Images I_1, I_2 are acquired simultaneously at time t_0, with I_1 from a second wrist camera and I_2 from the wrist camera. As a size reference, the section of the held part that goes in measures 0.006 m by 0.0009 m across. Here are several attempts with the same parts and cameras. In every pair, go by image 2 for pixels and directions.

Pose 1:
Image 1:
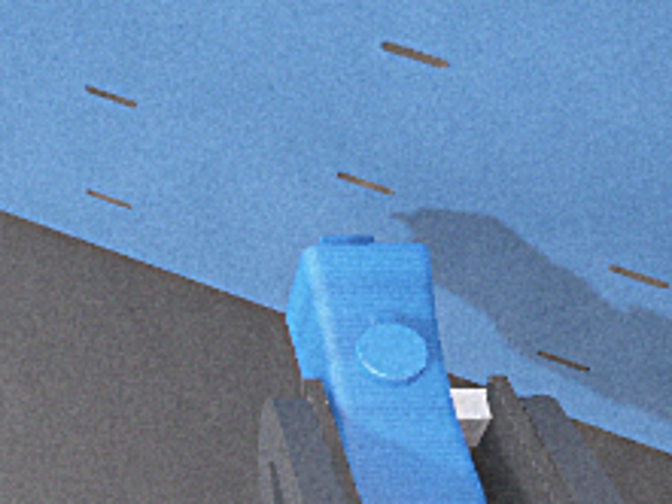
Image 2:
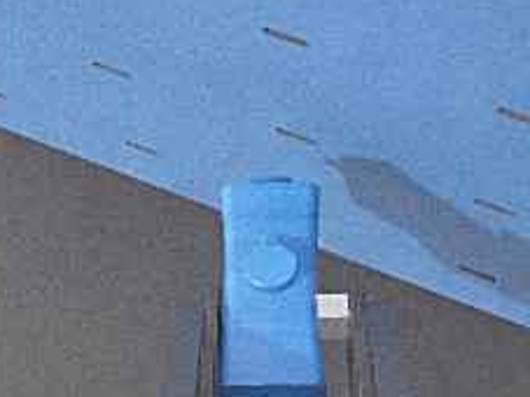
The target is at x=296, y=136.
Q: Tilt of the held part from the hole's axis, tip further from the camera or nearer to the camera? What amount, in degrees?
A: 22 degrees further
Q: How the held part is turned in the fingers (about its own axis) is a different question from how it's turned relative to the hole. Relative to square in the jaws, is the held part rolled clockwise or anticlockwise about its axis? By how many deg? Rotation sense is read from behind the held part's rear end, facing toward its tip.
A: 0 degrees
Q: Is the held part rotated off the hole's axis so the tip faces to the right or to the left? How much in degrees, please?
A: 20 degrees left

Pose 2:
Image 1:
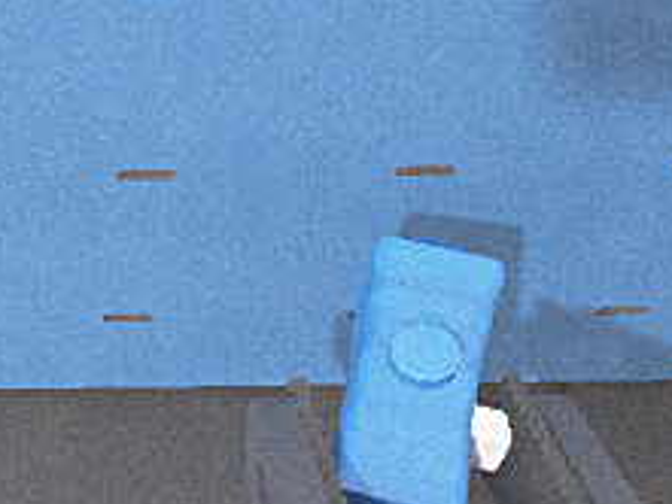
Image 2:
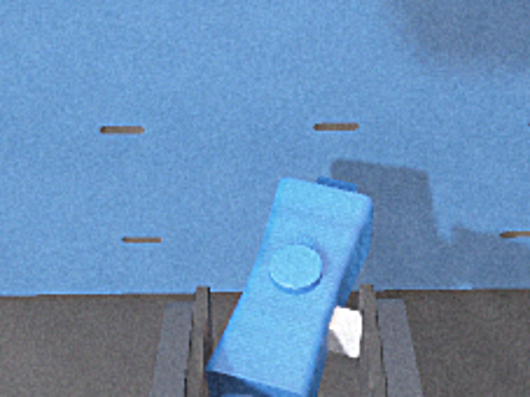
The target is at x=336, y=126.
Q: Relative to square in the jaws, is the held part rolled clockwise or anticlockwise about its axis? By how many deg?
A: 0 degrees
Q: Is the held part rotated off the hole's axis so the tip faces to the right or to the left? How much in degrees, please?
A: 18 degrees right

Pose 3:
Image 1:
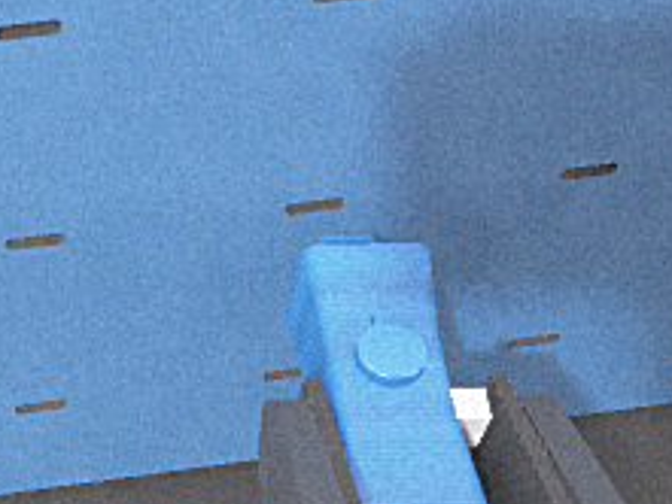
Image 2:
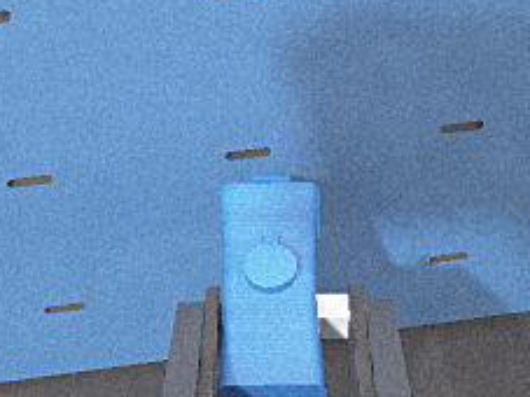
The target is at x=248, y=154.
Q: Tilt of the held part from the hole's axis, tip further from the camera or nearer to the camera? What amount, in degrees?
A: 9 degrees nearer
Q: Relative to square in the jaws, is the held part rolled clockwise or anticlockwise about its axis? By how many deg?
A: 0 degrees
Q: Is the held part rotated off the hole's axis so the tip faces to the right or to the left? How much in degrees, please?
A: 9 degrees right

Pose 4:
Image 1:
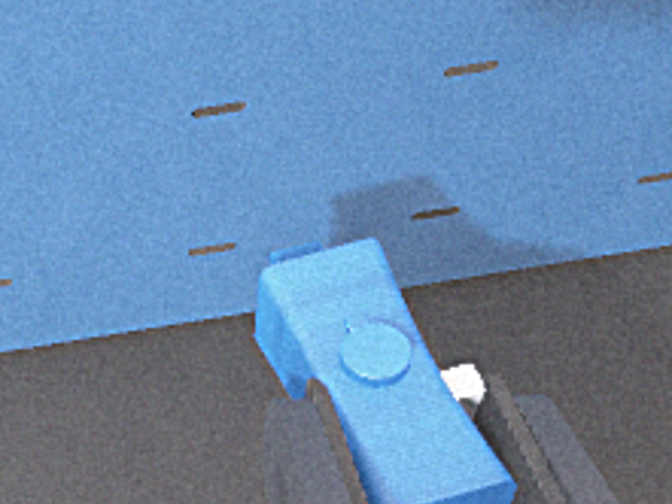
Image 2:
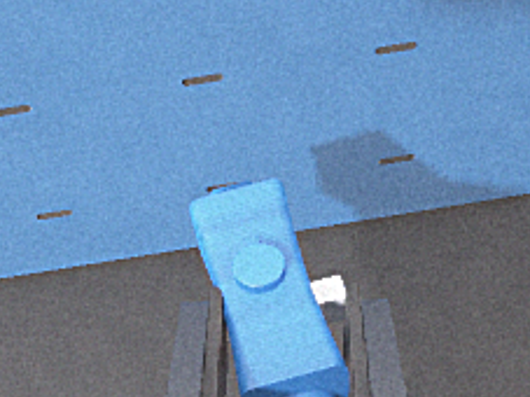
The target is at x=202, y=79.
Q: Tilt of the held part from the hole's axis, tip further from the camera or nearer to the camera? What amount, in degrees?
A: 1 degree further
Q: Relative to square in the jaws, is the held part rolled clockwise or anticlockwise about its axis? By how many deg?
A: 6 degrees anticlockwise
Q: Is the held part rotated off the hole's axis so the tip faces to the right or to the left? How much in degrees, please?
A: 7 degrees left

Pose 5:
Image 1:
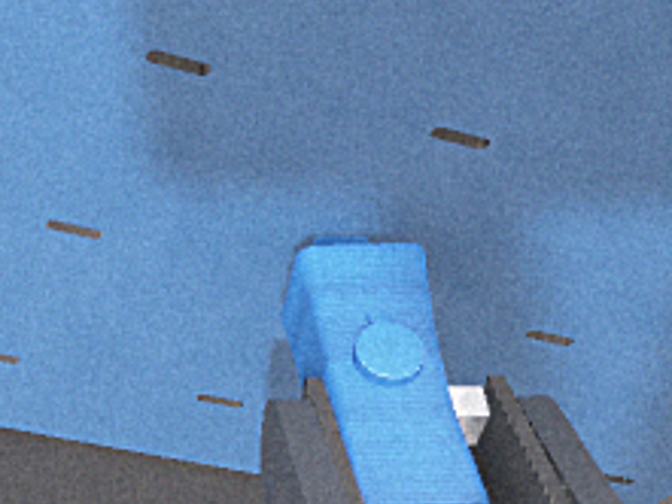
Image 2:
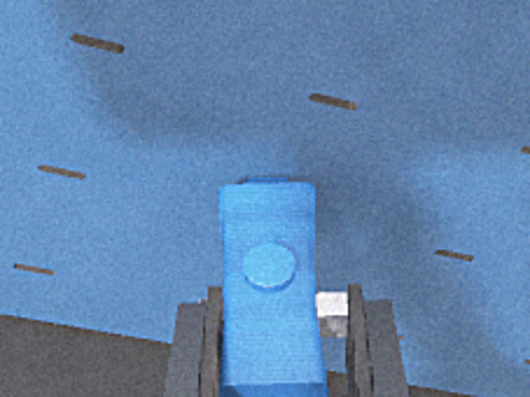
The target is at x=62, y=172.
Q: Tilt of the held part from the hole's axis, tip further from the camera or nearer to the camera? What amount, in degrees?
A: 2 degrees further
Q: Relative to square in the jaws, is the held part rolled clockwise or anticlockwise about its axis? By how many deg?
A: 0 degrees
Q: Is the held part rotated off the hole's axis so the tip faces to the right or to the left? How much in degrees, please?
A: 2 degrees left
